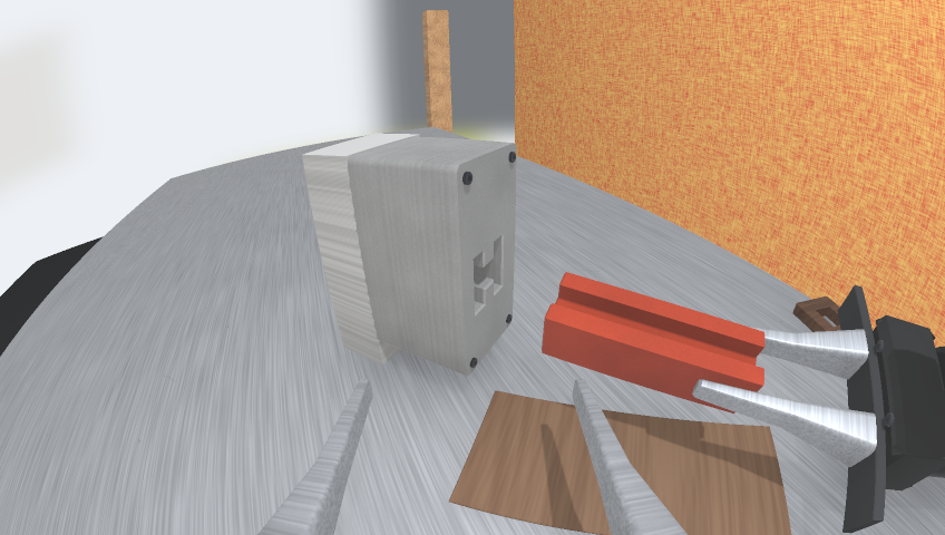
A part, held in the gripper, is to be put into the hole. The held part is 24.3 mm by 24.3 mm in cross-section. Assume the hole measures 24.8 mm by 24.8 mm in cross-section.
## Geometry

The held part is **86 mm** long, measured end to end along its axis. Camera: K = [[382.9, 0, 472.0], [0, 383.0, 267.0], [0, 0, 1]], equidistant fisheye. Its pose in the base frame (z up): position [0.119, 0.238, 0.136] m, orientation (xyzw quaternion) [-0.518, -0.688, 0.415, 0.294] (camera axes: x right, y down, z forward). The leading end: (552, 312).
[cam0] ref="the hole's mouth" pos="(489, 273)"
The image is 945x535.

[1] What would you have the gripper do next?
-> Swing the part's rear end 3° toward the top of the picture and 4° nearer to the camera, pivoting on its leading end. Roll it 17° clockwise, as seen from its rear end. Shift the part 8.7 mm toward the top of the picture and 5.7 mm nearer to the camera. Then guide it straight in.

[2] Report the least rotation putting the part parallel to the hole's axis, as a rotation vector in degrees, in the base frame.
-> [4, -1, -2]

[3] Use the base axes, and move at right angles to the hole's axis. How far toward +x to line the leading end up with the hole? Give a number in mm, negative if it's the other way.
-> -0.3

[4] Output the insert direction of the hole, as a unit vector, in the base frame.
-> [-0.22, -0.98, 0.00]

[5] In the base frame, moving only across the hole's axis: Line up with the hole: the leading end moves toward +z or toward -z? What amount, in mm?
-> +z, 10.4 mm

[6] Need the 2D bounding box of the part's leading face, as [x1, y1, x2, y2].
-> [541, 274, 564, 349]

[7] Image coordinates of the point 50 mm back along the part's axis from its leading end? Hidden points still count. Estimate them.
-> (671, 350)

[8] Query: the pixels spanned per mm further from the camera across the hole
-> 1.0

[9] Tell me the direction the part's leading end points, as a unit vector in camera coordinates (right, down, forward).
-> [-0.89, -0.27, 0.38]

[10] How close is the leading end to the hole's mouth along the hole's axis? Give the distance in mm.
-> 28.6 mm

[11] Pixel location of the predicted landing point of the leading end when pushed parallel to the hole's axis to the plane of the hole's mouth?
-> (489, 295)

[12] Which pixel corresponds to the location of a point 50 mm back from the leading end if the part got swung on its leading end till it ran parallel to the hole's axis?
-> (674, 345)
